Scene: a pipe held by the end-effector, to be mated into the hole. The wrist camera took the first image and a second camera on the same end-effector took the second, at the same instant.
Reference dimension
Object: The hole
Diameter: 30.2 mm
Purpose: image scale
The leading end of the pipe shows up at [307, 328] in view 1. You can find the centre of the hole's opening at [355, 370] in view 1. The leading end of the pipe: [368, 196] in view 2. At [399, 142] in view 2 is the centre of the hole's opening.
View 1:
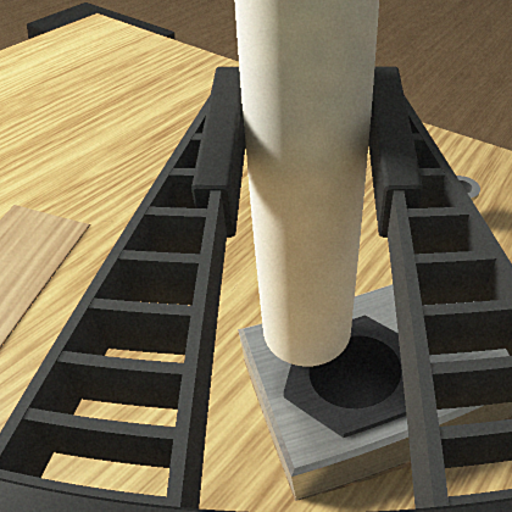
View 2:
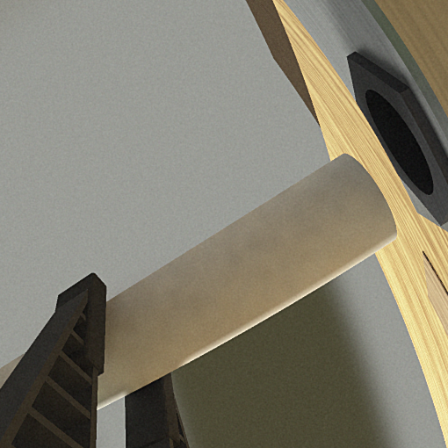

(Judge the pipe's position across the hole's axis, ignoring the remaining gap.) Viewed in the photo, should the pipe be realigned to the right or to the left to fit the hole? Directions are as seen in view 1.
Right
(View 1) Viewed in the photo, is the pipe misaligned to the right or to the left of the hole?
Left
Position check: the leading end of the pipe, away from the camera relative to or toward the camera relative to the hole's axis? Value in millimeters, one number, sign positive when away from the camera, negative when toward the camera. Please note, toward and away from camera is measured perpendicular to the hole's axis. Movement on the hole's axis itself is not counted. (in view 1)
+9
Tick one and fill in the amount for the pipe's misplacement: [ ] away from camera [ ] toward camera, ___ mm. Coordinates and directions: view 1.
Away from camera, 9 mm
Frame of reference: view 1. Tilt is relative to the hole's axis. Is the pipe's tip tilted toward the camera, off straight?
No.
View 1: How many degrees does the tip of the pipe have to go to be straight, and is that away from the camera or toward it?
7°, toward the camera
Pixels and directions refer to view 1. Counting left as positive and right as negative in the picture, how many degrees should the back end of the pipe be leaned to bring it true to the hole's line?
3°
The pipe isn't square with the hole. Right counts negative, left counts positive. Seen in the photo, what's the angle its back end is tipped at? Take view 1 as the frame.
-3°
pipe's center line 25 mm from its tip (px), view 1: [307, 285]
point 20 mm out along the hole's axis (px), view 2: [336, 181]
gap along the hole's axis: 13 mm
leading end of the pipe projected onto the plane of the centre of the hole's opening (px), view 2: [404, 175]
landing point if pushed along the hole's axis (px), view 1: [309, 351]
